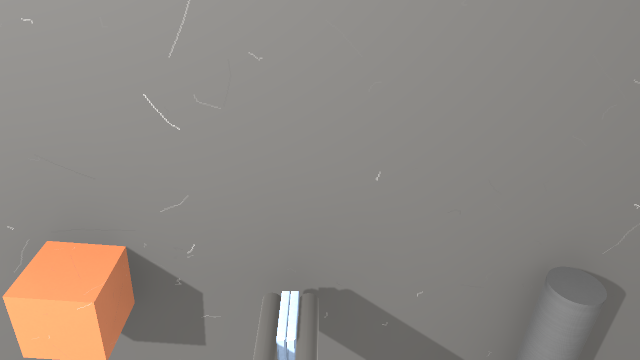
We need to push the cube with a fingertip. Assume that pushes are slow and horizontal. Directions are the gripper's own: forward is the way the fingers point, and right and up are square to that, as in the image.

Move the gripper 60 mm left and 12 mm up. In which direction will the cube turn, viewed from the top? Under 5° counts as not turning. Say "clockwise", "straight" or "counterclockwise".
counterclockwise
